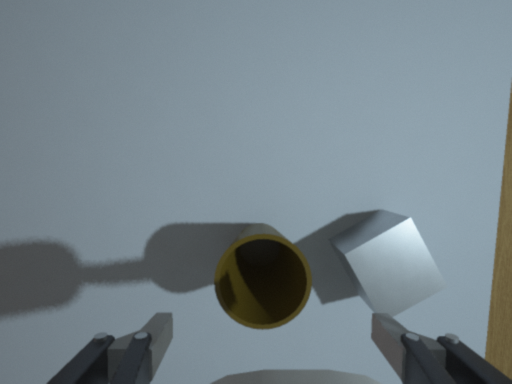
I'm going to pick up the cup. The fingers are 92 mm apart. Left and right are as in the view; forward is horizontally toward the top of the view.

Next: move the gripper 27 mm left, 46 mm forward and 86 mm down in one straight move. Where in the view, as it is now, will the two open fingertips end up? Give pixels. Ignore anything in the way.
(163, 206) and (290, 207)

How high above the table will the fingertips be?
89 mm

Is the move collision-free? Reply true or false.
true
